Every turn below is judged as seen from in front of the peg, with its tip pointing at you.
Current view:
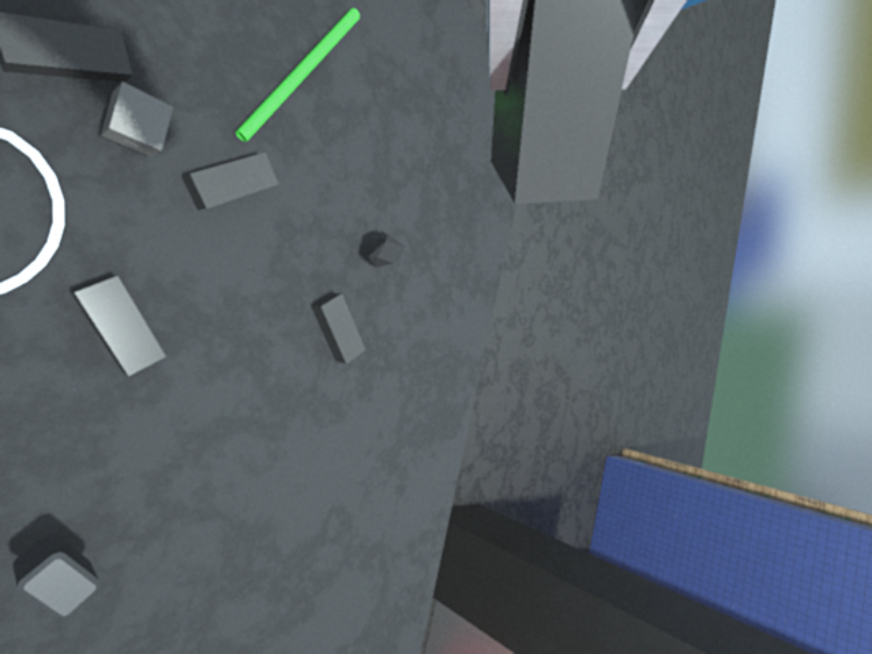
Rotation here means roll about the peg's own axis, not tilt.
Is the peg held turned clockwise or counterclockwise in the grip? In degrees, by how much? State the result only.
Clockwise, 5°
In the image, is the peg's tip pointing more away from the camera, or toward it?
Away
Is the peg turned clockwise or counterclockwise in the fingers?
Clockwise
